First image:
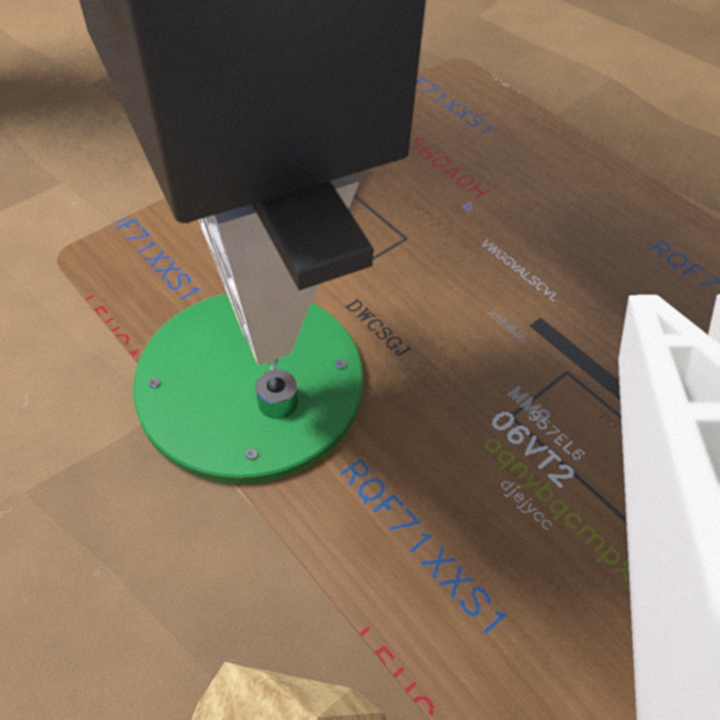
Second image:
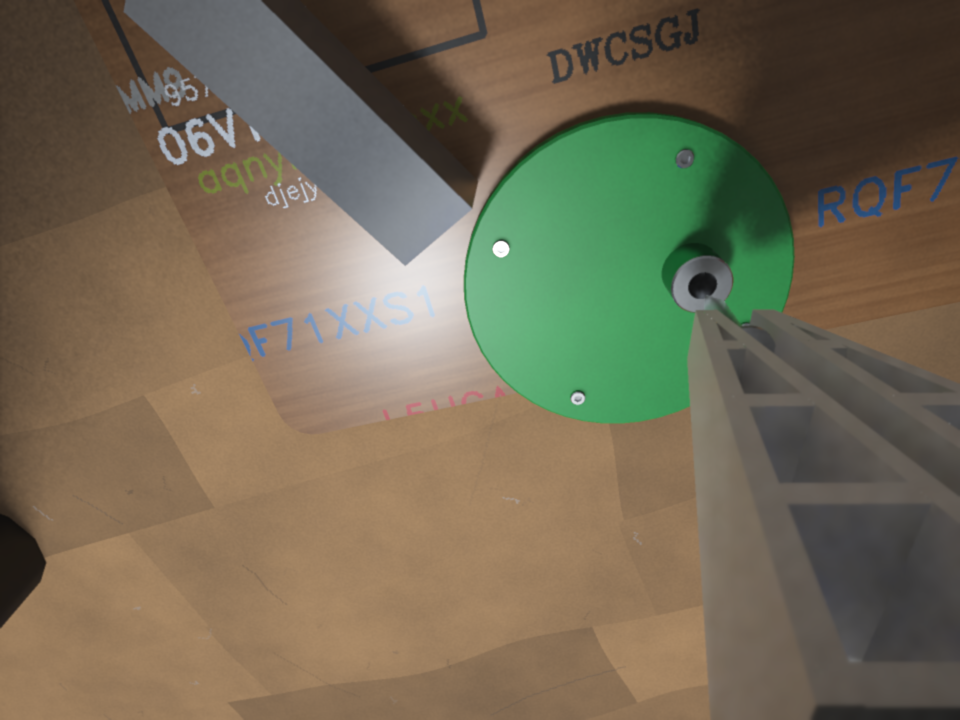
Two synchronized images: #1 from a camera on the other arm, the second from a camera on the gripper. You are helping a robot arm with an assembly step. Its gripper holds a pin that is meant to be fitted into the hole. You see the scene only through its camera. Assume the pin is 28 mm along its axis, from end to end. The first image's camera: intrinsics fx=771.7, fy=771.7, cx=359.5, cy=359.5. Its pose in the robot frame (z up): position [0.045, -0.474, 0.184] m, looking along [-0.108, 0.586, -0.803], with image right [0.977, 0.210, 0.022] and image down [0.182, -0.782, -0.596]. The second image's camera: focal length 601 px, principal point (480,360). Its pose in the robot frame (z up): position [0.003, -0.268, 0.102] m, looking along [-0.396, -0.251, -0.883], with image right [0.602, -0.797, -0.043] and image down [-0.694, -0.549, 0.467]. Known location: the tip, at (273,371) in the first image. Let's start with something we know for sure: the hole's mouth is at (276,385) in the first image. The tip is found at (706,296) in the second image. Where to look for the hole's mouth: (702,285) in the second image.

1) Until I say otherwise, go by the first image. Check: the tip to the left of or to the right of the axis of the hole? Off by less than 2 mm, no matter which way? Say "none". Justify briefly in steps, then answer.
Tip at (273,371), hole at (276,385)
Gap along the axis ≈ 6.7 mm
Pushed straight in, it lands at (275,383)
Its miss has a component of 0.7 px to the left
Scale that way ≈ 2.99 px/mm
Offset = 0.7 / 2.99 = 0.2 mm
So: none

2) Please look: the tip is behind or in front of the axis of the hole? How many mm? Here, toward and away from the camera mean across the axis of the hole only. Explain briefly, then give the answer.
The first image: tip at (273,371), hole at (276,385)
The second image: tip at (706,296), hole at (702,285)
Let g be the gap along the axis, d the offset away from the first image's camera, and s the offset to the right in the first image
s ≈ -0.2 mm
In the first image it looks 4.5 mm out along the axis: 0.57 g + 0.82 d = 4.5
In the second image it looks 2.5 mm out along the axis: 0.45 g - 0.76 d - 0.47 s = 2.5
Solving: g = 6.7 mm, d = 0.8 mm
So: 0.8 mm behind
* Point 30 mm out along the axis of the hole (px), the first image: (269,329)
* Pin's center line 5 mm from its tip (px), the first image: (272,362)
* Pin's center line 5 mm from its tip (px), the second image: (712,305)
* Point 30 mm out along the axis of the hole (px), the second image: (748,343)
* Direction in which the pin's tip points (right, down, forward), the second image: [0.08, -0.46, 0.88]
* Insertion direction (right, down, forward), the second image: [0.04, -0.47, 0.88]
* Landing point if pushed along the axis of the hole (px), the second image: (698,285)

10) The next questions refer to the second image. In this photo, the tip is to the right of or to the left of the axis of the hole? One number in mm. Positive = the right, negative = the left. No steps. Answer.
-0.9

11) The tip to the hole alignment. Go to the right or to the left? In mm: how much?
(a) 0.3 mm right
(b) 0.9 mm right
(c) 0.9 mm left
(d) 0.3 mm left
b
